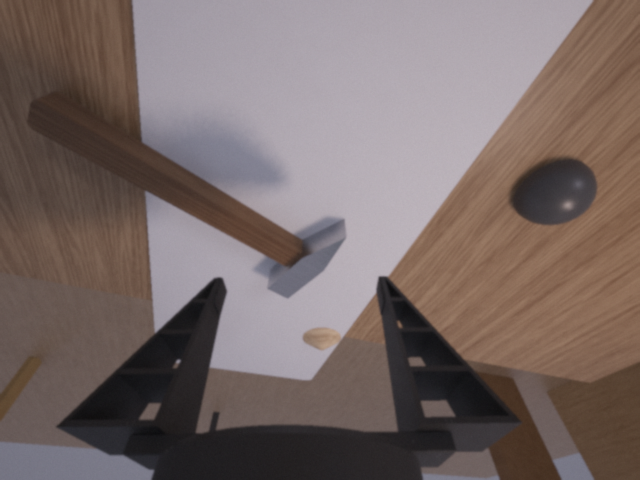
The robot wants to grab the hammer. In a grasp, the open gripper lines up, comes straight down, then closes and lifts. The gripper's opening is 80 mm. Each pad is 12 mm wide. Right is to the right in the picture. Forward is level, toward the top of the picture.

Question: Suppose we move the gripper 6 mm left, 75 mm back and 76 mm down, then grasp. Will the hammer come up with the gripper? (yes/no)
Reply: yes
